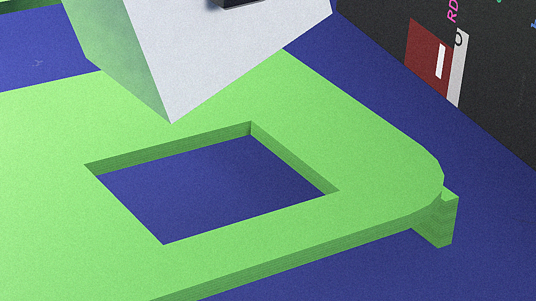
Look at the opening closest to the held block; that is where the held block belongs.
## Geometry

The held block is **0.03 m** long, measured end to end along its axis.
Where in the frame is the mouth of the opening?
(211, 177)

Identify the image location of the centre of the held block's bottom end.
(207, 36)

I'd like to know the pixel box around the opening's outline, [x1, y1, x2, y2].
[83, 120, 340, 245]

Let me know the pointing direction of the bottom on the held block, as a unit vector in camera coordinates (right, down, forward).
[0.23, 0.71, 0.67]

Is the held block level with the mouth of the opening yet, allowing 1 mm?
No

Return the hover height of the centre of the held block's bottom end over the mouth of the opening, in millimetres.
23

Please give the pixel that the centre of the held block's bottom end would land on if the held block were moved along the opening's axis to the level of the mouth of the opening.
(201, 164)

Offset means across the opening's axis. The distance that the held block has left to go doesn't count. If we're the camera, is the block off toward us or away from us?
away from us

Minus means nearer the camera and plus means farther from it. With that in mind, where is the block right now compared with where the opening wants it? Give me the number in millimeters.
+4 mm

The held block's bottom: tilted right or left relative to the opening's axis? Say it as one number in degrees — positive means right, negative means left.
17

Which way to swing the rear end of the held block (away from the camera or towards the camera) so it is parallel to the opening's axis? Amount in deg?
13° away

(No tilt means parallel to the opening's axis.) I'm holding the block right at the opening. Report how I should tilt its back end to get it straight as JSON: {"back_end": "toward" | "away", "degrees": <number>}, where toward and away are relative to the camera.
{"back_end": "away", "degrees": 13}

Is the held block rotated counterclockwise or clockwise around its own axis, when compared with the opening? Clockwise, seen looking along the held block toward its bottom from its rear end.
Counterclockwise

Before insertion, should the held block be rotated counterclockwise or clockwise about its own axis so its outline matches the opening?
Clockwise

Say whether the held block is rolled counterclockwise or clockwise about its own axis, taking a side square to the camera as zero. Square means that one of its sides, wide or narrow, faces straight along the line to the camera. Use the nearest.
Counterclockwise

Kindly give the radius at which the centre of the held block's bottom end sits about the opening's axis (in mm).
4
